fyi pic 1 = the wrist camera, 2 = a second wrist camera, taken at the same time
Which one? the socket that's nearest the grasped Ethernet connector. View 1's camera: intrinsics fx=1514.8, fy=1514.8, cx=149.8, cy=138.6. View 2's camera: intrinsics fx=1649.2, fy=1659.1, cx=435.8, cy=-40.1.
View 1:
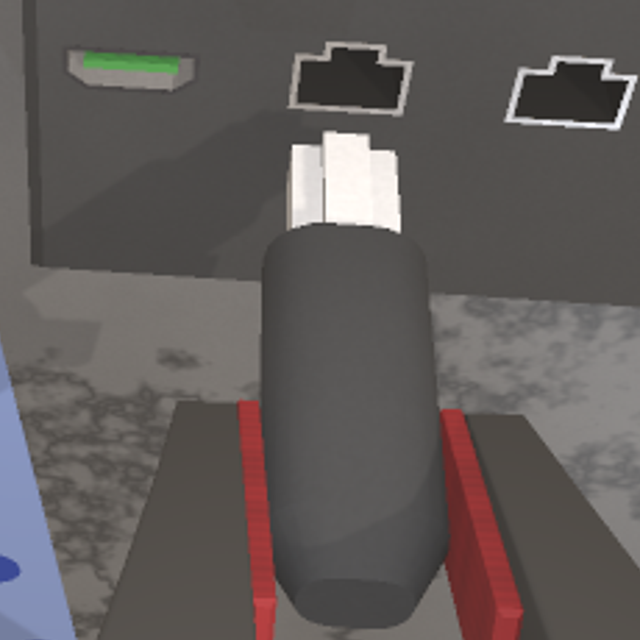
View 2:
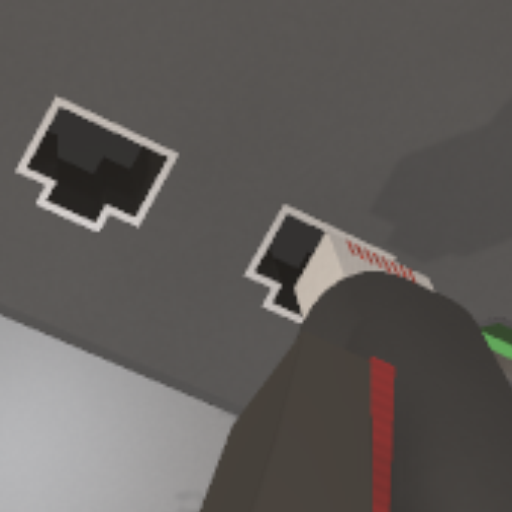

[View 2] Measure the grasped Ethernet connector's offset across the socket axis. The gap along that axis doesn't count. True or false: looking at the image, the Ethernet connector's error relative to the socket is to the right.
True
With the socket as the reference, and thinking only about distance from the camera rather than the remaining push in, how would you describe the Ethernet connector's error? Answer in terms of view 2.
Closer to the camera than the target
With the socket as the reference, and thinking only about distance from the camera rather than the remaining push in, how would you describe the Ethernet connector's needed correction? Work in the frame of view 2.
Further from the camera
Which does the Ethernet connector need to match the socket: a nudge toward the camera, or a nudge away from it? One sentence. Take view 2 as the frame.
It needs a nudge away from the camera.
